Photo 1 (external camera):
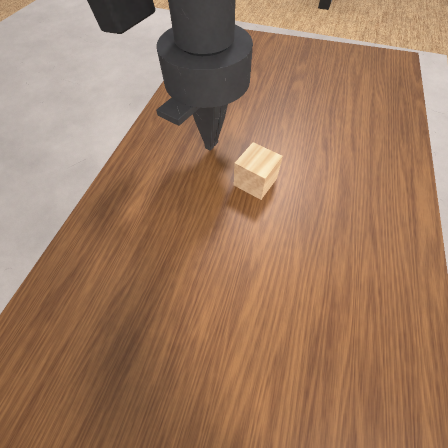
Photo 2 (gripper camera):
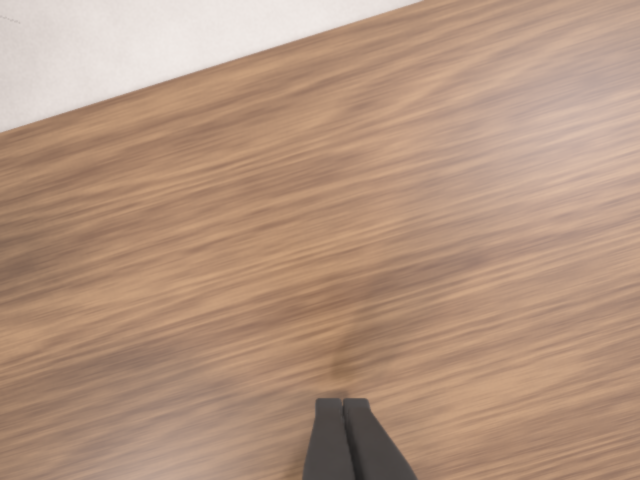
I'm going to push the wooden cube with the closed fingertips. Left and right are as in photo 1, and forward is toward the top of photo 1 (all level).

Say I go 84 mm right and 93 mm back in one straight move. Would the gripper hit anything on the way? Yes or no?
Yes
